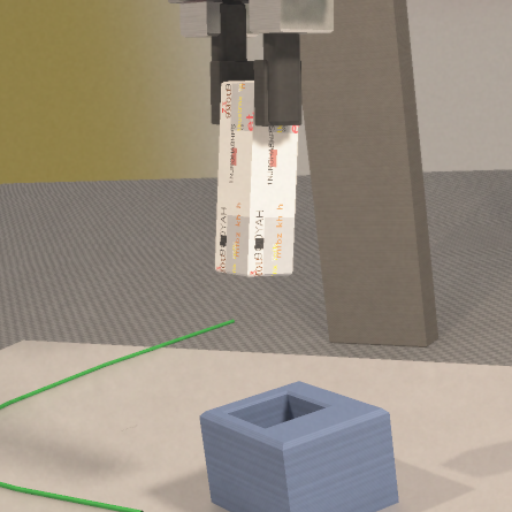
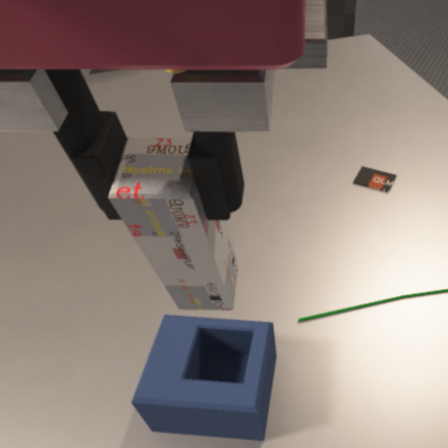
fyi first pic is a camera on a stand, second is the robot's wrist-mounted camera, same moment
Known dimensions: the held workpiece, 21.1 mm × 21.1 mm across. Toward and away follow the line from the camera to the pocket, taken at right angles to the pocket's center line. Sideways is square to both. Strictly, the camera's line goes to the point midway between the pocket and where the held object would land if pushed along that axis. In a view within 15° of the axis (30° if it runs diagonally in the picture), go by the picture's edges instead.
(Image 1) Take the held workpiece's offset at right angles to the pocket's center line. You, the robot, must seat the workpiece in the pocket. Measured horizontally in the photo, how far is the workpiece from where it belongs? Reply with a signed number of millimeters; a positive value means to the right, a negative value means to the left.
-2 mm
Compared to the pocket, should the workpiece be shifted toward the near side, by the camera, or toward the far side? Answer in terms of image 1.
Toward the near side, 3 mm.
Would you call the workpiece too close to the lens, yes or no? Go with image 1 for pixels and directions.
No
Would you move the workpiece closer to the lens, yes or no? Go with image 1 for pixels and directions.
Yes
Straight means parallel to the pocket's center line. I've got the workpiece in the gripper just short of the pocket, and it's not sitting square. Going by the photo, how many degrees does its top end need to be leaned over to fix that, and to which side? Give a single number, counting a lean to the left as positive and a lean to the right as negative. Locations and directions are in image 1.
9.3°
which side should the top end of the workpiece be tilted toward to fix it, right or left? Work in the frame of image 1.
left
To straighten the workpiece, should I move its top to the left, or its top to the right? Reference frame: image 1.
Top to the left
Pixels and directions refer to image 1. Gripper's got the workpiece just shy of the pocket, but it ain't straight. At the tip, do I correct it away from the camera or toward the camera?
Away
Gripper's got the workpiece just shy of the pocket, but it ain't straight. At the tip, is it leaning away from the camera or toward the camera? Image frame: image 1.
Toward
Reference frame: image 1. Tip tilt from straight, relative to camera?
7.2° toward the camera.
